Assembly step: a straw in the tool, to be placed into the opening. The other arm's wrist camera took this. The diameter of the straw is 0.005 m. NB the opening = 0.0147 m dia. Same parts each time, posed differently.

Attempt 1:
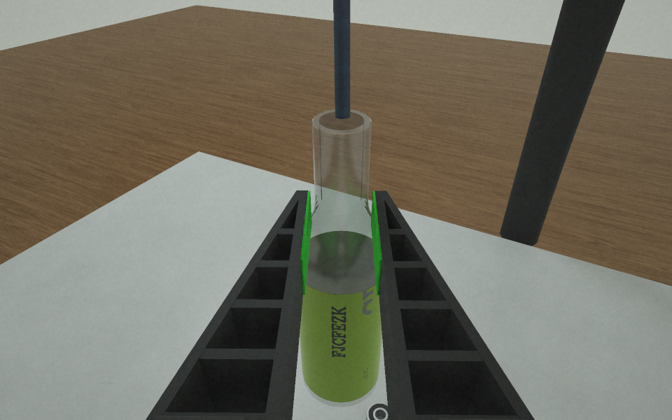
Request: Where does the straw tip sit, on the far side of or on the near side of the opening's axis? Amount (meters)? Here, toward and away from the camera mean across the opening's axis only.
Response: far side, 0.0003 m
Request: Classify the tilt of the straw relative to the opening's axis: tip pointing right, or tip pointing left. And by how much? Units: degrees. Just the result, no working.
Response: right, 1°
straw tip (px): (342, 116)
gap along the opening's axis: 0.0010 m

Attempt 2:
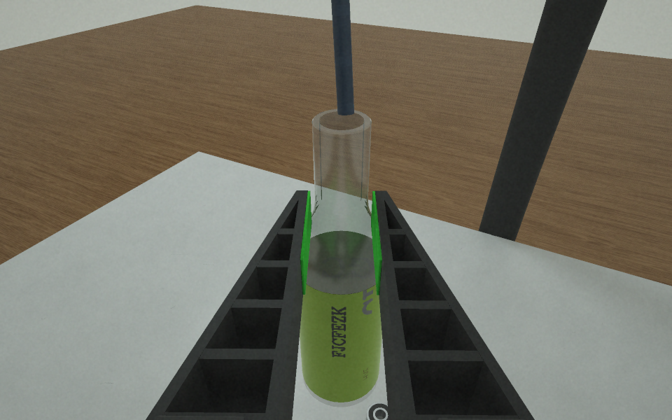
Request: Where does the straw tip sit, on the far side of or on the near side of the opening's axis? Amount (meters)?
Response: near side, 0.0106 m
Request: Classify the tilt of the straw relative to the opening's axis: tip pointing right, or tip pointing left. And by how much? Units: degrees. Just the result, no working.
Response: right, 3°
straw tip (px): (346, 113)
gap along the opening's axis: 0.0070 m

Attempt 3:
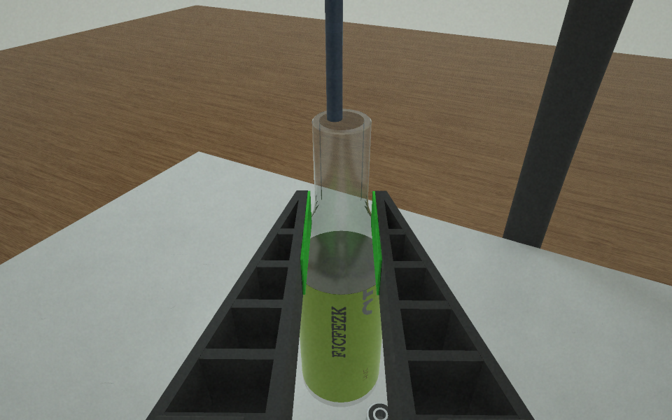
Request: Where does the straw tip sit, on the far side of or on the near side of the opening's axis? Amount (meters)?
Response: near side, 0.0032 m
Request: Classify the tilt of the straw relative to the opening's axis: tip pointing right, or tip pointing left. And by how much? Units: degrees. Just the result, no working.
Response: 0°
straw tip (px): (334, 118)
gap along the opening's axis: 0.0019 m

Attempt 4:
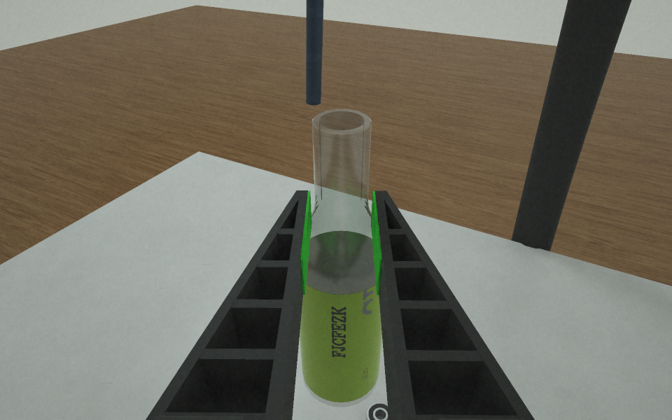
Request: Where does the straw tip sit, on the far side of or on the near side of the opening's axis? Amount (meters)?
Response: far side, 0.0039 m
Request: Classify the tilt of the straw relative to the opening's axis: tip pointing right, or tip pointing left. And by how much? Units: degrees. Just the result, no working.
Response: left, 3°
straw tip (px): (313, 101)
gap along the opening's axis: 0.0047 m

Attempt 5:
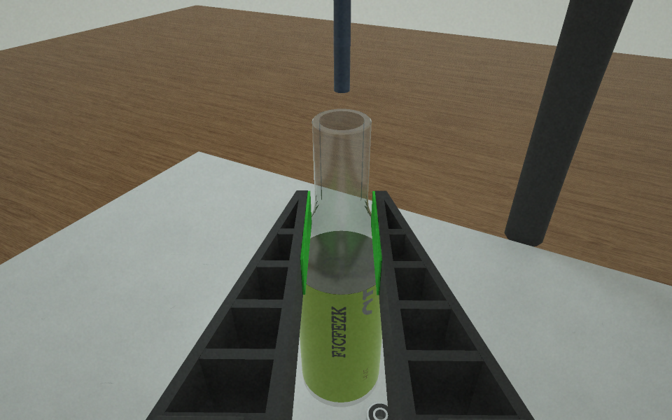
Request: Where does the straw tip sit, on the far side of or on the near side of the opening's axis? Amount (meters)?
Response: 0.0000 m
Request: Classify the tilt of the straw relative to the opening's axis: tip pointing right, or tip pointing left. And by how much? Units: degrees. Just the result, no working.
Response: 0°
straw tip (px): (341, 90)
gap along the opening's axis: 0.0100 m

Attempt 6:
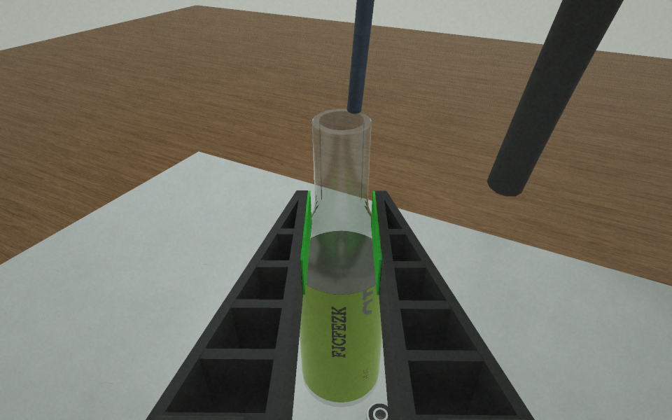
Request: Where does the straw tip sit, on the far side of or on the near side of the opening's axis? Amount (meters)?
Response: far side, 0.0072 m
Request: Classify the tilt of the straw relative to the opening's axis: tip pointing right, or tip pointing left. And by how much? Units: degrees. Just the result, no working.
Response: left, 4°
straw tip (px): (354, 109)
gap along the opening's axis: 0.0006 m

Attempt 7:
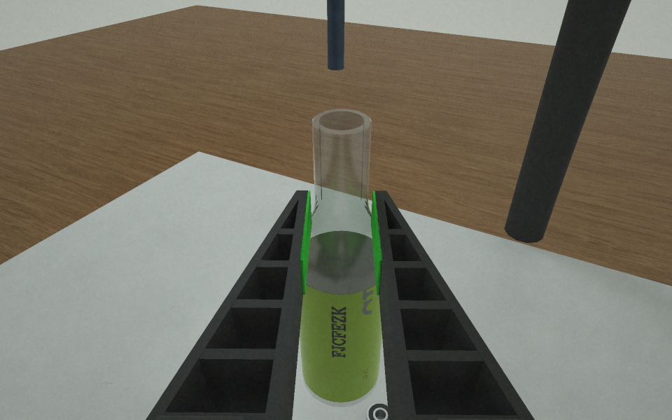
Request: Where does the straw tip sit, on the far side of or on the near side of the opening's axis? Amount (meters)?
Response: near side, 0.0006 m
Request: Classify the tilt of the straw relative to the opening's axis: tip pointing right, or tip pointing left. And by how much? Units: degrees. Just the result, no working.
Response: 0°
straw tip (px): (335, 67)
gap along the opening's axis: 0.0172 m

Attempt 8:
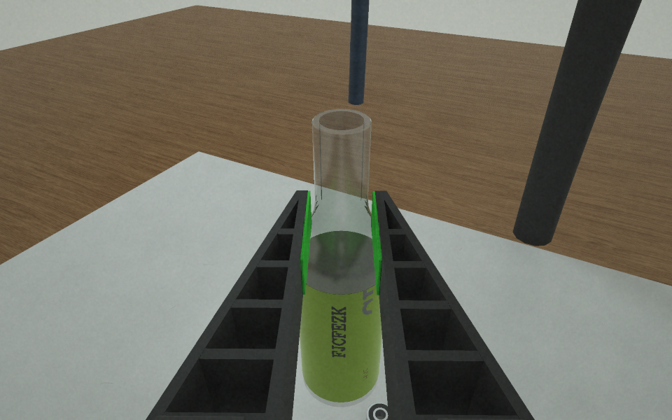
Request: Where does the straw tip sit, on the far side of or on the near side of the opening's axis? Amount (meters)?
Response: far side, 0.0014 m
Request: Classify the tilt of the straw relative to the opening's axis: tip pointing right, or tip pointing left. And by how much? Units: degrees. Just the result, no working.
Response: left, 1°
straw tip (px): (355, 101)
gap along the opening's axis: 0.0058 m
